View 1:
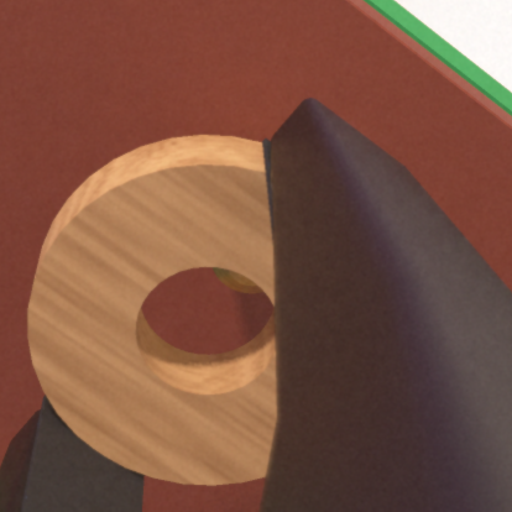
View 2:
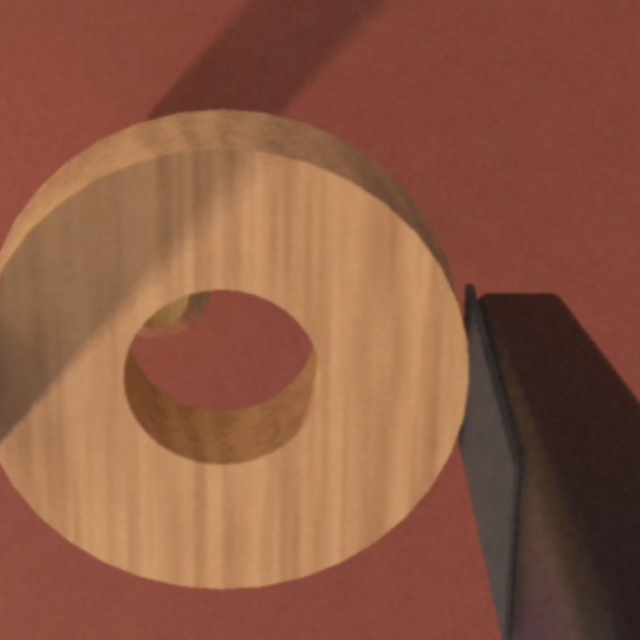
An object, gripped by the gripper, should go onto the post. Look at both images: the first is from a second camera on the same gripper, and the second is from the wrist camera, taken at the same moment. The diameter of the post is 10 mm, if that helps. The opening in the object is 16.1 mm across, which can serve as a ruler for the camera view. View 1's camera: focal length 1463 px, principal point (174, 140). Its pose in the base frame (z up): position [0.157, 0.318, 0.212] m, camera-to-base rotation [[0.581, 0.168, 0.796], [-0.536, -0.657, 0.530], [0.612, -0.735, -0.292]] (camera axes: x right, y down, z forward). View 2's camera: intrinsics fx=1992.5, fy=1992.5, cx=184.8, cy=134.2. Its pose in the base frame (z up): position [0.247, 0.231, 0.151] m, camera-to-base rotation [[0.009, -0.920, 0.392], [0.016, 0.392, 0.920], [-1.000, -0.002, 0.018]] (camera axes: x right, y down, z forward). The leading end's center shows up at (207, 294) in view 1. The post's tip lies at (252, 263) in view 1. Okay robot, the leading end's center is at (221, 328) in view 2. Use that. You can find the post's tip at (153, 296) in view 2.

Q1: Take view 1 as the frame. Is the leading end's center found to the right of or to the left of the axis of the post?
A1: Left

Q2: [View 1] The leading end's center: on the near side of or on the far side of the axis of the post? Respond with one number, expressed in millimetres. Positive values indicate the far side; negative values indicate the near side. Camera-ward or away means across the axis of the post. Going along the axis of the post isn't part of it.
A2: 3.0
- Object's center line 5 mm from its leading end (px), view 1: (207, 314)
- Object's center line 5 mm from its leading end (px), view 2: (221, 355)
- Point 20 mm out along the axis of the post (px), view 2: (145, 409)
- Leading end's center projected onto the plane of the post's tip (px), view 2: (221, 319)
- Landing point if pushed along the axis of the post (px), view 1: (207, 288)
